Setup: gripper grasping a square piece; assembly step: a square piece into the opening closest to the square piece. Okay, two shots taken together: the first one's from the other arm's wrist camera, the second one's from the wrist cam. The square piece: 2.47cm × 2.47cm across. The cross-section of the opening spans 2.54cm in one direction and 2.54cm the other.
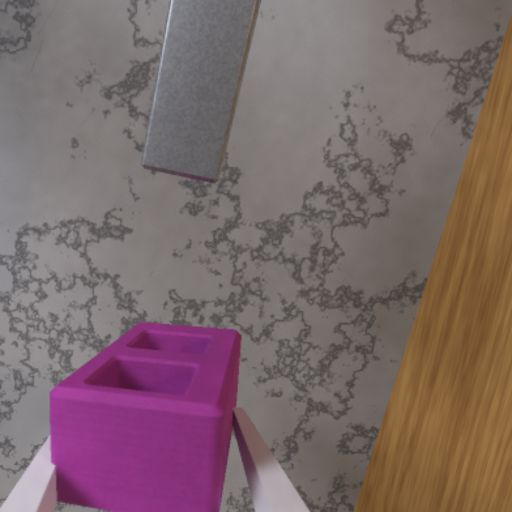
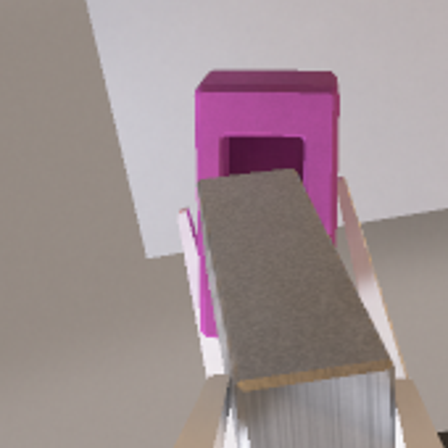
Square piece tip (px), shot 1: (181, 176)
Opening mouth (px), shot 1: (171, 340)
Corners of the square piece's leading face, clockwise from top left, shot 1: (143, 168), (155, 170), (215, 183), (212, 183)
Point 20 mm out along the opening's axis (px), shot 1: (174, 284)
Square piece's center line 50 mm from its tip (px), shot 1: (217, 4)
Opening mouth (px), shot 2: (262, 176)
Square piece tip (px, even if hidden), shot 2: (250, 218)
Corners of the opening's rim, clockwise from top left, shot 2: (221, 136), (303, 137), (303, 216), (222, 215)
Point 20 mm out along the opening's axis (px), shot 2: (258, 194)
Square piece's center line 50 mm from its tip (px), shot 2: (279, 311)
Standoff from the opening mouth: 56 mm
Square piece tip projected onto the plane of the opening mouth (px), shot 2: (263, 162)
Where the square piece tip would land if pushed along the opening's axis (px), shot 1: (174, 337)
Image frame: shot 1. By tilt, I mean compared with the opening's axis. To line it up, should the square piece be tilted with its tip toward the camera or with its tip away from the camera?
Tilt it 6° with its tip toward the camera.
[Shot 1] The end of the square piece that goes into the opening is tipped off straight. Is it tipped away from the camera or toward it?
away
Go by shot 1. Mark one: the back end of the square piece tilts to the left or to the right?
right
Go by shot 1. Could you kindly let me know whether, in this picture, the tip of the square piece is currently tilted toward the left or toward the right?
The tip is tilted toward the left.
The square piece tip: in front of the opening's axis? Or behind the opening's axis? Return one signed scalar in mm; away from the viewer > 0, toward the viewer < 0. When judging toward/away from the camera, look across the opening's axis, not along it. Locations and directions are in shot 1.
+4
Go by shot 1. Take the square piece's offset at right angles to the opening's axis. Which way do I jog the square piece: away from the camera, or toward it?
toward
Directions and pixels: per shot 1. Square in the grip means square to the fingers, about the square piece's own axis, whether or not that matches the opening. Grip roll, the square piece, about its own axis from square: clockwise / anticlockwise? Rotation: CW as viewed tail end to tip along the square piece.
Anticlockwise
